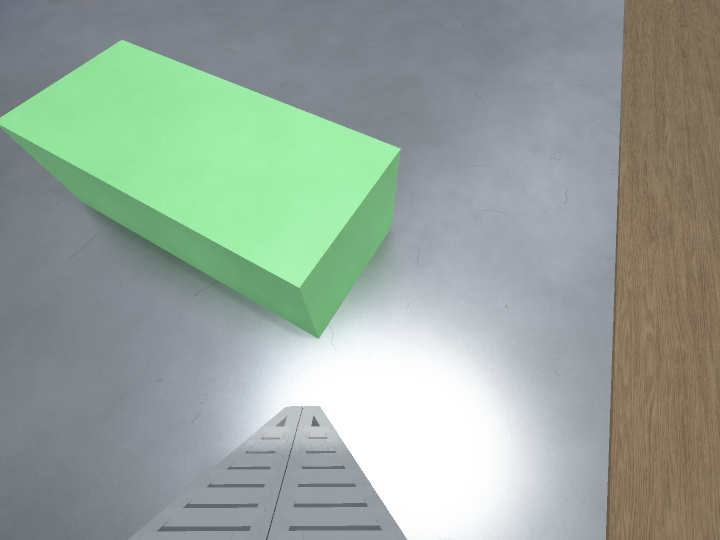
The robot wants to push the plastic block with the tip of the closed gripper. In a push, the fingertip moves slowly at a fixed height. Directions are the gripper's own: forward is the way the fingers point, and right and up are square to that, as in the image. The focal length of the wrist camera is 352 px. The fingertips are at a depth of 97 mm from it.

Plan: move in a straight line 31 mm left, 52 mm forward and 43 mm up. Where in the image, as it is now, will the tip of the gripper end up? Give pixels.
(234, 229)

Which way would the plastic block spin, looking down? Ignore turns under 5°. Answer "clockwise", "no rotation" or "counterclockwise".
counterclockwise

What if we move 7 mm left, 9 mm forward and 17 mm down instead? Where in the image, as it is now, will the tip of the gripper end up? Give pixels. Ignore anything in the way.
(290, 446)

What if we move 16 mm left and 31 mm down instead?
(259, 505)

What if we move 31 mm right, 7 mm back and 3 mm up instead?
(421, 439)

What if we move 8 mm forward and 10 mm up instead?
(306, 378)

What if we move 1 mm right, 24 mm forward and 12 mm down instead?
(321, 399)

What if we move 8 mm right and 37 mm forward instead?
(341, 350)

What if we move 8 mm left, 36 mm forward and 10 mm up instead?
(294, 328)
